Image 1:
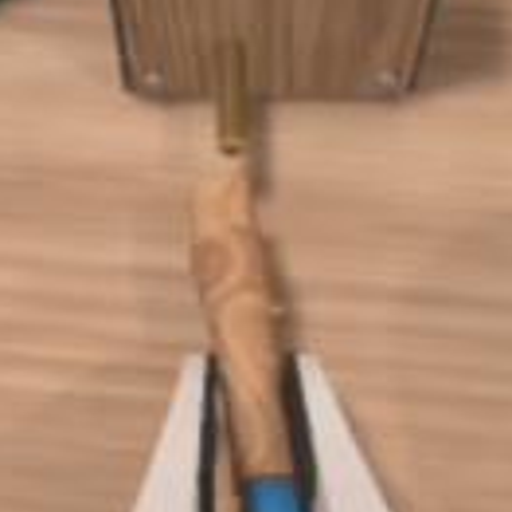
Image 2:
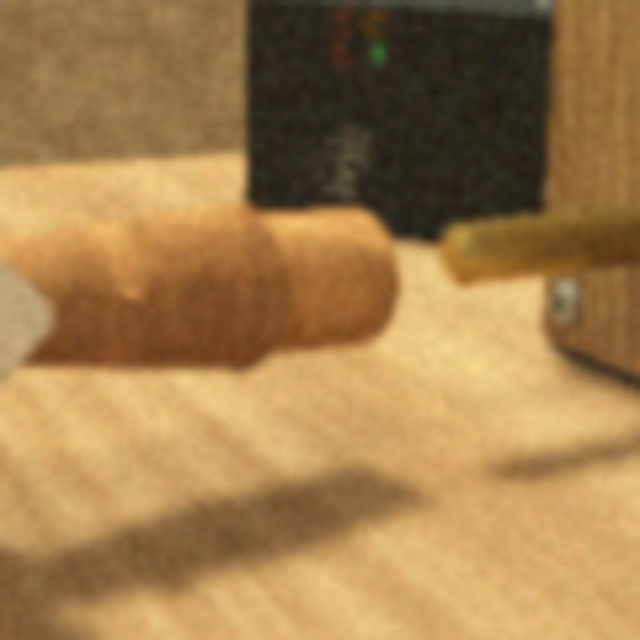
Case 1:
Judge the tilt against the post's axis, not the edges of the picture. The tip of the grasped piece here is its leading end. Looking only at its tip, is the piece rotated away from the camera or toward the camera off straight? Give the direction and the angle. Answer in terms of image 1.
Away from the camera, 5°

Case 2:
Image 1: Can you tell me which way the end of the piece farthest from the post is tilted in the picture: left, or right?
Right

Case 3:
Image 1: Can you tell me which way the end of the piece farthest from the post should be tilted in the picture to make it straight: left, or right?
Left

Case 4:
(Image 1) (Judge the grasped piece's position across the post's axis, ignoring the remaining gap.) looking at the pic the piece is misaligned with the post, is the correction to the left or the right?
to the right

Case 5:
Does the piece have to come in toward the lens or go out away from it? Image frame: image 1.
in
